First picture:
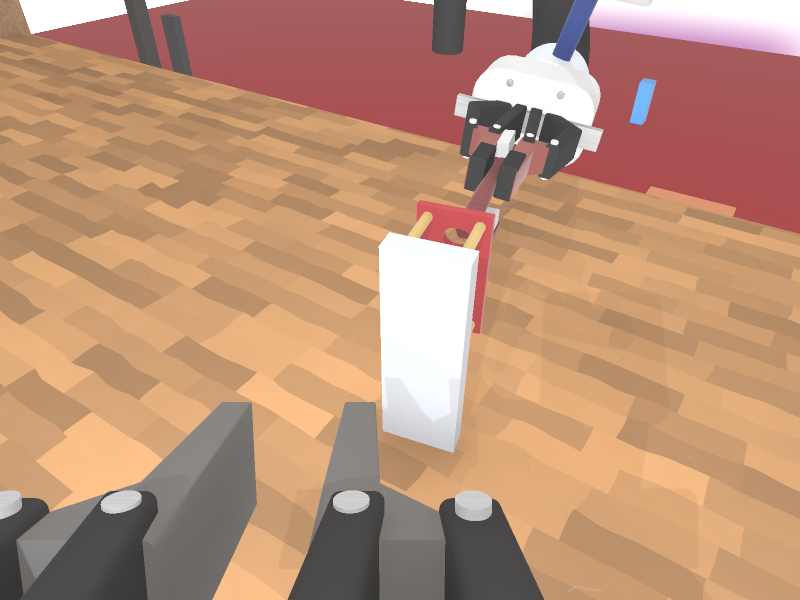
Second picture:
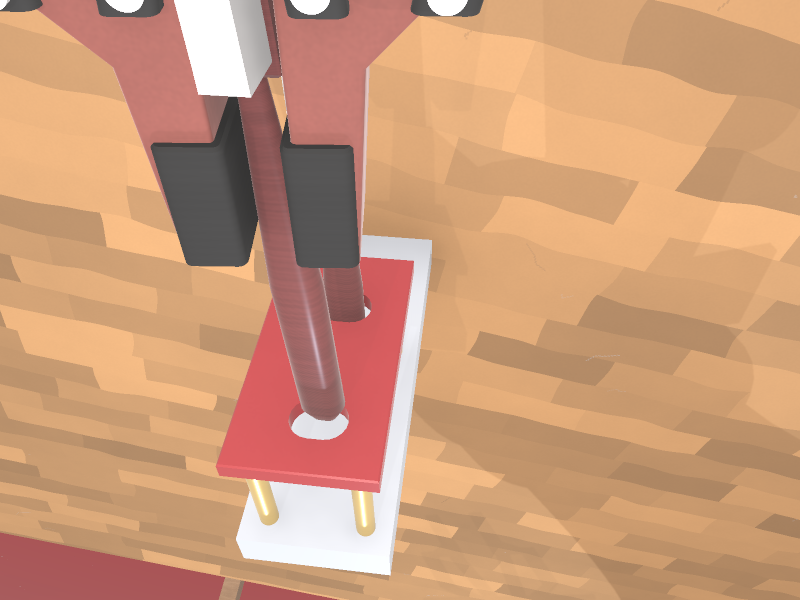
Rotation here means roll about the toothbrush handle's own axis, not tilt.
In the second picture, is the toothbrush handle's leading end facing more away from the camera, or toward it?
away
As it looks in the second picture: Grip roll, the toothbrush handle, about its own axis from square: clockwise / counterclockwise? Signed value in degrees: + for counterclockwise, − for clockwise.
-9
